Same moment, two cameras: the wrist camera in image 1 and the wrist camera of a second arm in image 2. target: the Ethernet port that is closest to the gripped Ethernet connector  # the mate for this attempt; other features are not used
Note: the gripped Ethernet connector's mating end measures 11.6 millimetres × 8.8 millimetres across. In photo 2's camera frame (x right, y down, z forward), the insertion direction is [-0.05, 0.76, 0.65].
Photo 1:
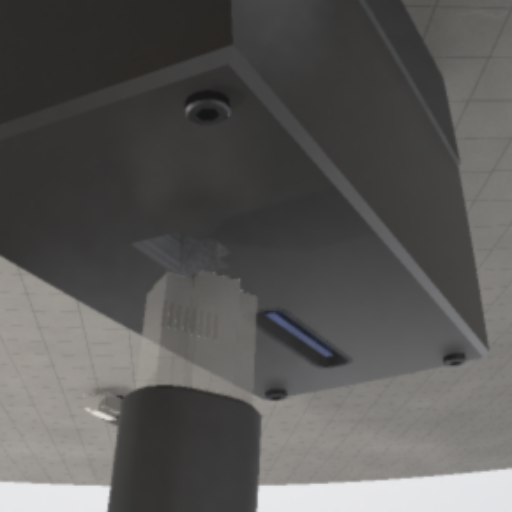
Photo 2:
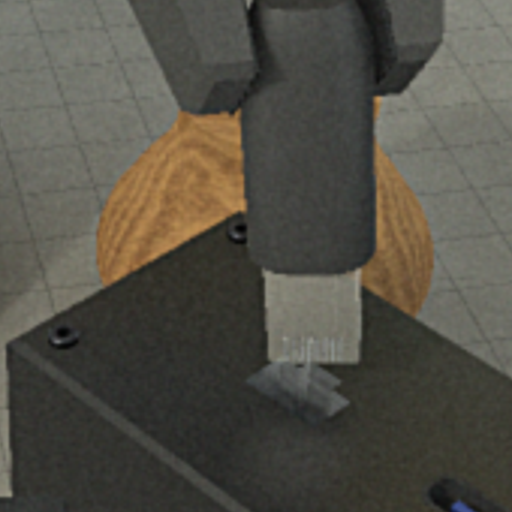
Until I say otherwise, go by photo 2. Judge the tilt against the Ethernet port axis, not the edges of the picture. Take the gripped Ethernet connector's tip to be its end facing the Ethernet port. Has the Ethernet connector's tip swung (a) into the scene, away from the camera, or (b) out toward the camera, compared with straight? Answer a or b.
b
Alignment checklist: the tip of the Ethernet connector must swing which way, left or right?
left
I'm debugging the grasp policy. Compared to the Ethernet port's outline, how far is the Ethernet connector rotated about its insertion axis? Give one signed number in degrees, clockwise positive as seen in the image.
-38°
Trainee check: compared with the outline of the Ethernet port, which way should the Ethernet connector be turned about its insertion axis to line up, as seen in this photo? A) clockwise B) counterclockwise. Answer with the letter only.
A
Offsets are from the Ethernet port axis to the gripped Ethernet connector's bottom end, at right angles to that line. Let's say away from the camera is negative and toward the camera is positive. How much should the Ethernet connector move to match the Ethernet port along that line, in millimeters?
+2.3 mm
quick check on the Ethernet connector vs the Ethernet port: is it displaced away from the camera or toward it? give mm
away from the camera, 2.3 mm
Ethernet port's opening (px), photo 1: [181, 255]
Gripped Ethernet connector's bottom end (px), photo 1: [201, 293]
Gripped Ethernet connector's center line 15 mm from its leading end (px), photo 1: [192, 407]
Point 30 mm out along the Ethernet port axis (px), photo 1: [181, 494]
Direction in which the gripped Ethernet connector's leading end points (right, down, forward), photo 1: [0.09, -0.73, 0.68]
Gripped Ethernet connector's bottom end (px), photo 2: [315, 348]
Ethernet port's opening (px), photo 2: [297, 391]
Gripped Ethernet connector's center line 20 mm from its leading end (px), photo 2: [310, 217]
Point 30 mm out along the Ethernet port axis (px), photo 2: [318, 207]
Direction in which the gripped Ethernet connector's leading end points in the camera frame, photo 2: [0.06, 0.82, 0.58]
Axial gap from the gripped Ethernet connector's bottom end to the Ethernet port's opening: 5.7 mm
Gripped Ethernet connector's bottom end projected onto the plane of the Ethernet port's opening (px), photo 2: [311, 381]
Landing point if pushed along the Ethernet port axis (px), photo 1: [201, 250]
